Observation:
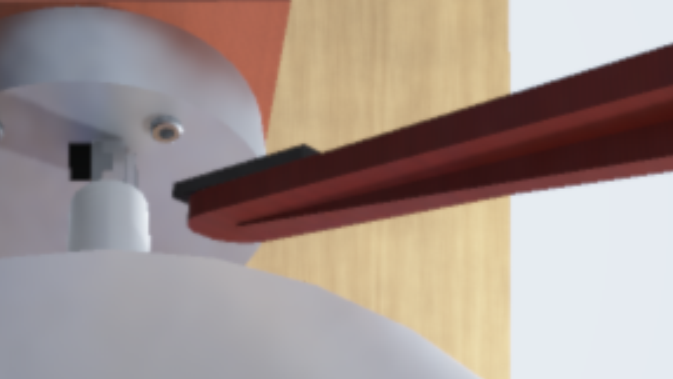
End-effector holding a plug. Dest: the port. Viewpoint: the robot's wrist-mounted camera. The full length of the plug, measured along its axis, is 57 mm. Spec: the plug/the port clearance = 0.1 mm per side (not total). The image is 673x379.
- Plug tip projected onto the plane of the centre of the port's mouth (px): (108, 157)
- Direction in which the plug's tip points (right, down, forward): [0.00, -0.61, 0.80]
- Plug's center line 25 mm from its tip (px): (108, 242)
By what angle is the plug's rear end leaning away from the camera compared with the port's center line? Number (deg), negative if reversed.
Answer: -14
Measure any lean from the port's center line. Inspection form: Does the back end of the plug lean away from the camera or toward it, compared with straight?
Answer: The back end leans 14° toward the camera.
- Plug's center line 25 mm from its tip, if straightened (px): (109, 265)
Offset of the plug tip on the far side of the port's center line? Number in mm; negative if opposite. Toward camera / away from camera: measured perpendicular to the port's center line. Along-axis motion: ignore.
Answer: -1.2
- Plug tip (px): (108, 163)
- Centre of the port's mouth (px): (85, 161)
